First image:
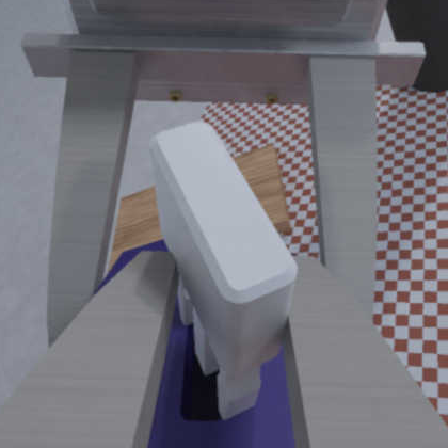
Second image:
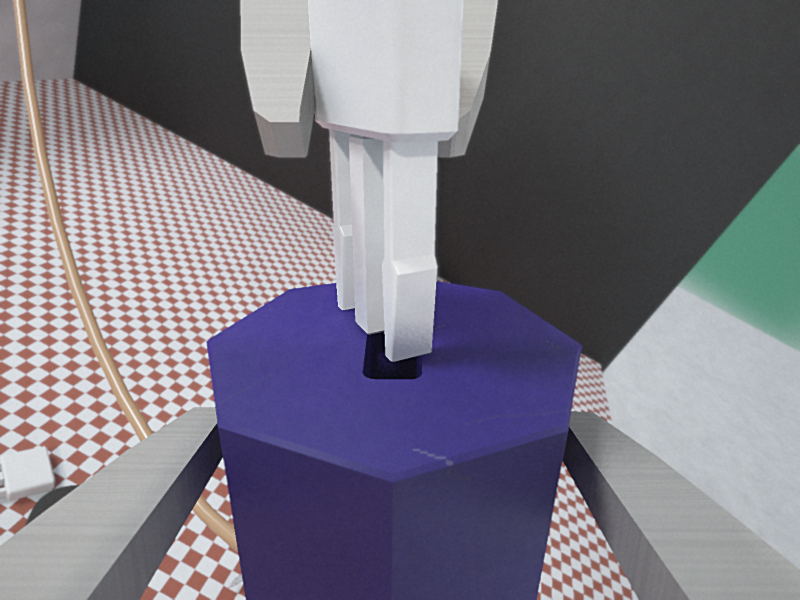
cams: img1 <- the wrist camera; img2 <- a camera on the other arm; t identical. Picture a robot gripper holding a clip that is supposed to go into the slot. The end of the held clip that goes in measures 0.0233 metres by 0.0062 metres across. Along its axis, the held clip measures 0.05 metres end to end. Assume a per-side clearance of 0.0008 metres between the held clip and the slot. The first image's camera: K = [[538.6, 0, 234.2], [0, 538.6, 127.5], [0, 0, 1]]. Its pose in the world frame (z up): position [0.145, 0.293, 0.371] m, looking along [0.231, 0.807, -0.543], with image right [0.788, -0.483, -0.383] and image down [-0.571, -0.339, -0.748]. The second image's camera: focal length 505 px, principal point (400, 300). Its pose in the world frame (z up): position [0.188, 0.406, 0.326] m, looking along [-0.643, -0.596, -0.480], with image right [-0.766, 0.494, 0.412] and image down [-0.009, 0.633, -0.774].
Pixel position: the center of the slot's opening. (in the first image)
(205, 350)
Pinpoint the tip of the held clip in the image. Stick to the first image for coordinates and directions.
(215, 358)
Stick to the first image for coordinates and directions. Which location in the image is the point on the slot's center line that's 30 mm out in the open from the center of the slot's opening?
(201, 265)
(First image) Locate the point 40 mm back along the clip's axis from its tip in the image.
(216, 239)
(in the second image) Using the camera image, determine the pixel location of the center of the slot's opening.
(393, 333)
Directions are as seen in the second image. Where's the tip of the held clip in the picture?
(380, 326)
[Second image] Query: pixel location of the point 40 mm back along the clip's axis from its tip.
(375, 27)
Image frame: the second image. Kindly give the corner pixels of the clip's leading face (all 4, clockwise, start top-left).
(337, 305), (371, 298), (432, 352), (391, 362)
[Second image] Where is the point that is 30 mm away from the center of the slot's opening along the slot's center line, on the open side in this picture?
(395, 120)
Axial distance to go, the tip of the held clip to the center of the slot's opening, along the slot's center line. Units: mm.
0 mm
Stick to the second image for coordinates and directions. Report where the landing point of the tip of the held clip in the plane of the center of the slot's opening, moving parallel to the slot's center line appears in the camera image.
(380, 328)
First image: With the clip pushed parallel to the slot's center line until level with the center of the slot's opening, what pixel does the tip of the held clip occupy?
(215, 358)
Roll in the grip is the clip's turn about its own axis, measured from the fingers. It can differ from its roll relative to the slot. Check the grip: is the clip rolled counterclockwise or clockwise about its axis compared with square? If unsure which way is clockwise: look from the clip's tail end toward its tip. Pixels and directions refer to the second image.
counterclockwise
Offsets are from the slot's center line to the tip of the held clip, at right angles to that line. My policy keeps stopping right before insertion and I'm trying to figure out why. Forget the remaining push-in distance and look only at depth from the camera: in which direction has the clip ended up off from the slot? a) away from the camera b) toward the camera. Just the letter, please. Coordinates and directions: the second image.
a
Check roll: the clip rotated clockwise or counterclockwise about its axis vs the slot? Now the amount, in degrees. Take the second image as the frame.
counterclockwise, 26°
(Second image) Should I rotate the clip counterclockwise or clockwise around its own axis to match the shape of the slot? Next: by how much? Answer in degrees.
clockwise, 26°
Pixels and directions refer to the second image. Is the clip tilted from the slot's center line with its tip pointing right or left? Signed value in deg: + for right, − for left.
+1
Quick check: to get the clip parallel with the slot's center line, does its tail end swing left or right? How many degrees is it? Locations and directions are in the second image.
right, 1°
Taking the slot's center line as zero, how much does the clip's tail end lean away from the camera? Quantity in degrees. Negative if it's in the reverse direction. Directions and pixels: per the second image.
+1
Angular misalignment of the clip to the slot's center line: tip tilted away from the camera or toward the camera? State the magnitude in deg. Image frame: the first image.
away, 1°
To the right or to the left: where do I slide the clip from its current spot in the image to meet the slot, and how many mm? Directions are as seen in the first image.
To the left, 2 mm
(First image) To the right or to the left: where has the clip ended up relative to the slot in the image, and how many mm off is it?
To the right, 2 mm
